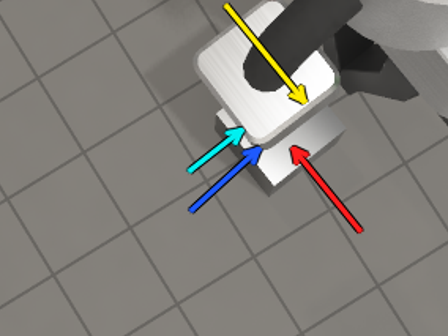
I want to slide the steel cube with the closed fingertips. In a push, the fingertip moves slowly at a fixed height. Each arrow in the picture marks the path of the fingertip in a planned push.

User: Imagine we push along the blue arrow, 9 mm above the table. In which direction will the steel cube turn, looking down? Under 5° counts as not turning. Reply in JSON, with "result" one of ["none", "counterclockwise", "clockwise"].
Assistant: {"result": "none"}
